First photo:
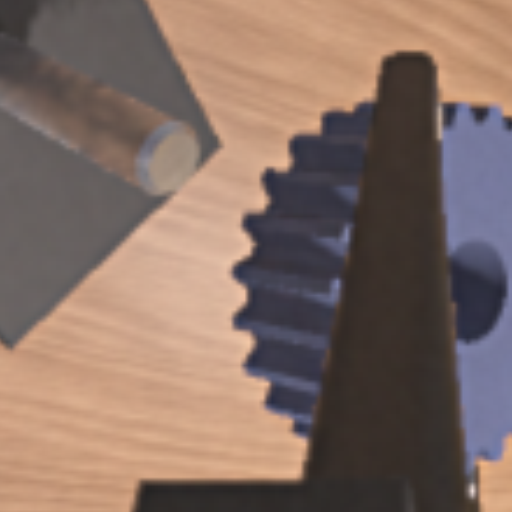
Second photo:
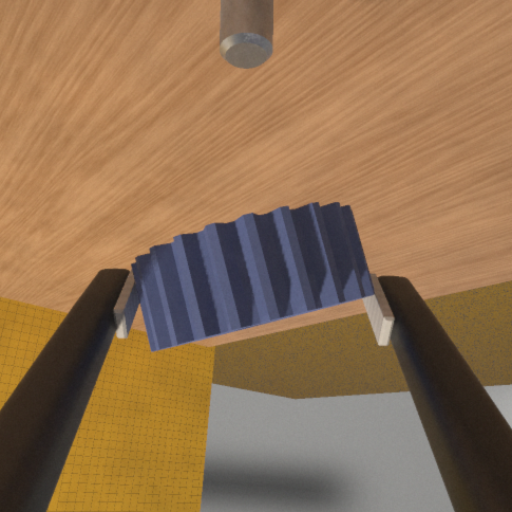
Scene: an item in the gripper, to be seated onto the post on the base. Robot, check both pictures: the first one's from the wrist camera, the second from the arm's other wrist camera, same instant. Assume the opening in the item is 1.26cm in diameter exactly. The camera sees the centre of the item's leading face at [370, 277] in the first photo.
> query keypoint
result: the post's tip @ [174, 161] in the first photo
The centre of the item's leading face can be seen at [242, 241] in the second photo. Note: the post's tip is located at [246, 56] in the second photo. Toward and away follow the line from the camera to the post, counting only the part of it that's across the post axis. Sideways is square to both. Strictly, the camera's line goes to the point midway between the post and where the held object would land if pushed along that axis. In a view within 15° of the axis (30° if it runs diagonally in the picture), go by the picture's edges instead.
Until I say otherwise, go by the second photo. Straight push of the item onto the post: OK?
Not yet. Swing the item's rear end 15° to the left and 3° nearer to the camera, pivoting on its leading end. Move the item 3 mm further from the camera. Then slide it straight on.
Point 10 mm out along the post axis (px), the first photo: [217, 183]
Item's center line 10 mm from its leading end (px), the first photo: [428, 285]
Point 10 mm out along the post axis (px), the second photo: [245, 97]
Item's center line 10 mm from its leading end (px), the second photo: [254, 289]
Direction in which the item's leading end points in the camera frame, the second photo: [-0.25, -0.96, 0.10]
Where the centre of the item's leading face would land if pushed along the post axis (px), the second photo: [245, 48]
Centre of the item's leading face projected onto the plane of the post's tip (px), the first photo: [160, 170]
